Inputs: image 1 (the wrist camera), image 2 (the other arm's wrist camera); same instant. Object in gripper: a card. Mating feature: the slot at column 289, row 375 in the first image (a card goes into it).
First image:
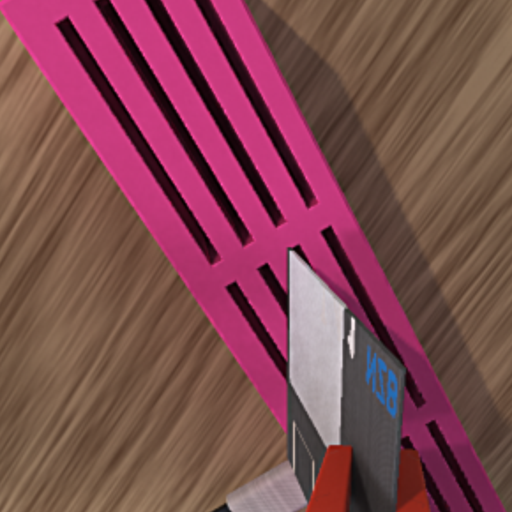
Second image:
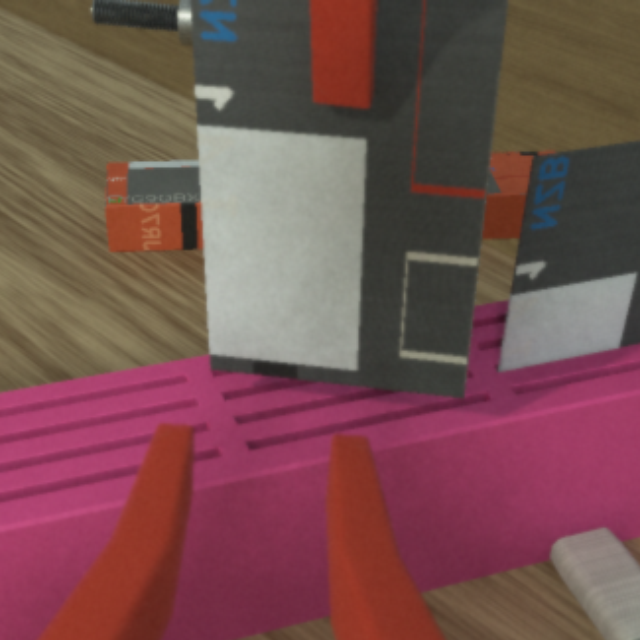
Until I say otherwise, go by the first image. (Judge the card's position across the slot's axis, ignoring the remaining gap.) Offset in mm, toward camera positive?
8.2 mm
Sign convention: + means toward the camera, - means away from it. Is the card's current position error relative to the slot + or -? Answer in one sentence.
The error is +.
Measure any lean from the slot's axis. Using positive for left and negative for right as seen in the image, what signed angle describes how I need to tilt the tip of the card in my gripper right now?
-3°
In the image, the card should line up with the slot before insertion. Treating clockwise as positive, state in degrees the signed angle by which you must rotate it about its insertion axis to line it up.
-31°
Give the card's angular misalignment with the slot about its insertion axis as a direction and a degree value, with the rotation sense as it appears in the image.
clockwise 31 deg
